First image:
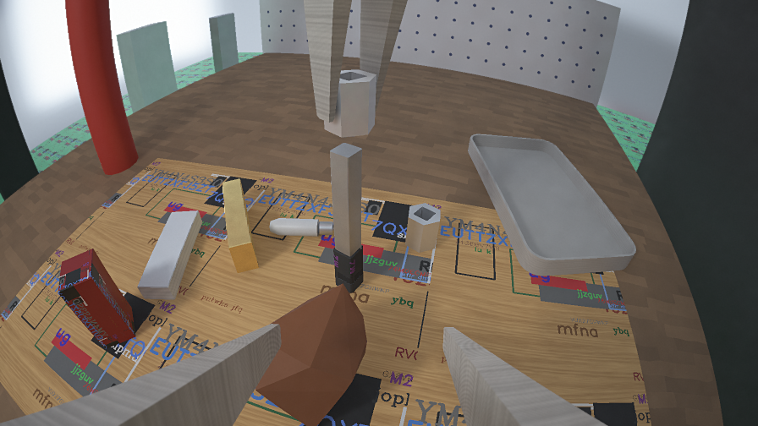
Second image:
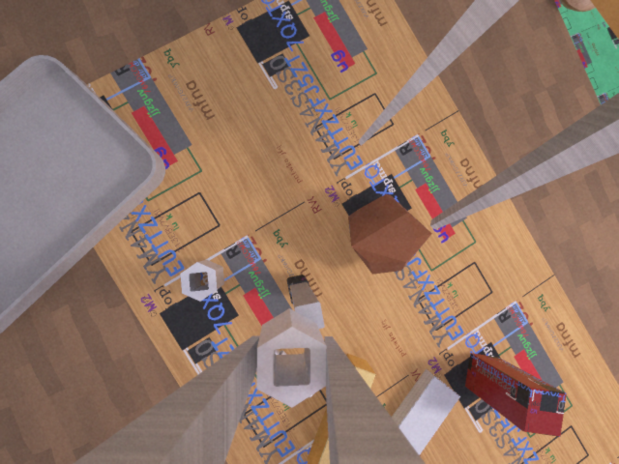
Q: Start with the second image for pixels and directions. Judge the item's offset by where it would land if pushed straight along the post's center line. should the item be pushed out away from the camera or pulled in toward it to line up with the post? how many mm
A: pulled in toward the camera, 5.5 mm
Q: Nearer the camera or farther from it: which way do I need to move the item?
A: Nearer the camera.
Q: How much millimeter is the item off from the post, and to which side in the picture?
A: 11.3 mm to the left
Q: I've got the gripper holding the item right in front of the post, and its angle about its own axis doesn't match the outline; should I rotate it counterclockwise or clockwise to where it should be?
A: Rotate it 11° counterclockwise.
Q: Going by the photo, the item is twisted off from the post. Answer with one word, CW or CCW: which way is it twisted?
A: CW
